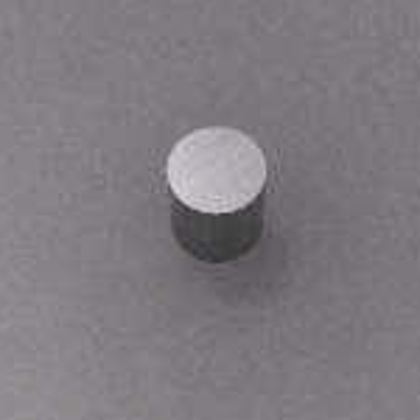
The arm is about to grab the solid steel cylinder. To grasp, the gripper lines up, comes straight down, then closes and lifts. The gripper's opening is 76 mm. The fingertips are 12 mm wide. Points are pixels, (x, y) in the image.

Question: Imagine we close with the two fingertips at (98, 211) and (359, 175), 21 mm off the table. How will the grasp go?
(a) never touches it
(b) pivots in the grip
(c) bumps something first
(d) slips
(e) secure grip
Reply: e
